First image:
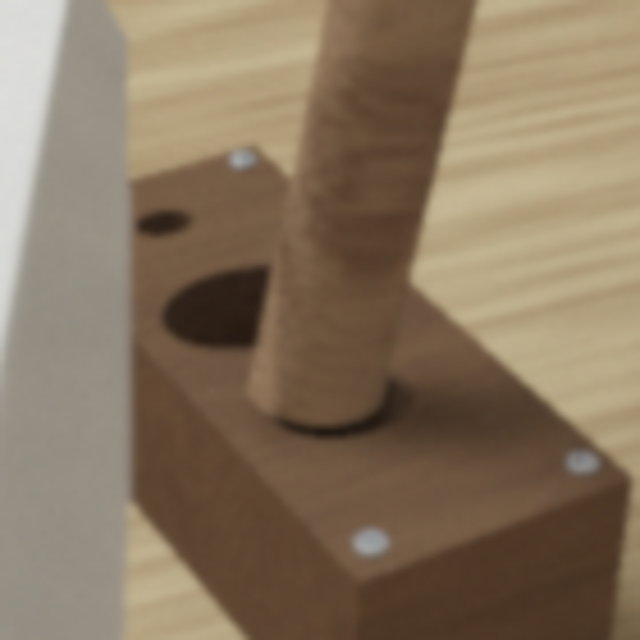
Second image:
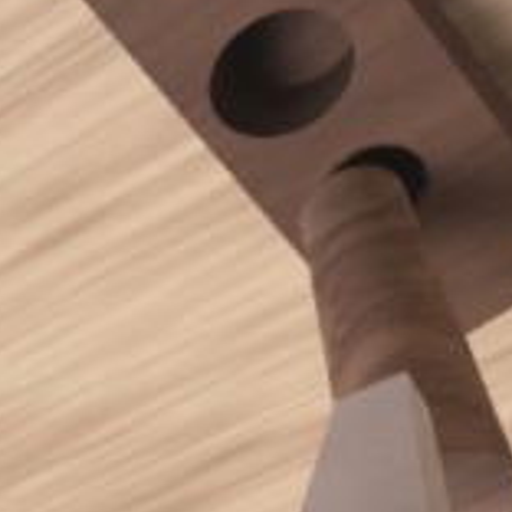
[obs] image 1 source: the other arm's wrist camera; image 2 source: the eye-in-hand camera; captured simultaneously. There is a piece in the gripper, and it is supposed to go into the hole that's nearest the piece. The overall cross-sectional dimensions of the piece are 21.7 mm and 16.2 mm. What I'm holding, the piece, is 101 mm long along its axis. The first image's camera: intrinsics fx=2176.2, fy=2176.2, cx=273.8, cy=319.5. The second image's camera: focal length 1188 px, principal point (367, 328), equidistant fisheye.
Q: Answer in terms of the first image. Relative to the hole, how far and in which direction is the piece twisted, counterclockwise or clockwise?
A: It's twisted 9° clockwise.
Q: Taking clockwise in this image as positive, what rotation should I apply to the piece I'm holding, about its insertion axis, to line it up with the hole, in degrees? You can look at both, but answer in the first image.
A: -9°
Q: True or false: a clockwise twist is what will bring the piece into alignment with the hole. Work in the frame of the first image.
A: False
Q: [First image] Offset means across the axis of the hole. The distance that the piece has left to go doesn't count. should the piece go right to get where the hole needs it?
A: yes
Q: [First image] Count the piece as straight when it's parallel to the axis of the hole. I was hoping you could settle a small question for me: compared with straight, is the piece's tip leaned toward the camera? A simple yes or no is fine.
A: Yes
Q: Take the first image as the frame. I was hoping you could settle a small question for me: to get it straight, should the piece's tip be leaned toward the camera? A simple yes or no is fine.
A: No
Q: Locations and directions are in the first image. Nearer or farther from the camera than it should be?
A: nearer
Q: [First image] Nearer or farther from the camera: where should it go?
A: farther
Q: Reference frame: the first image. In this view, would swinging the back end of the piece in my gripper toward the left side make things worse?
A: No
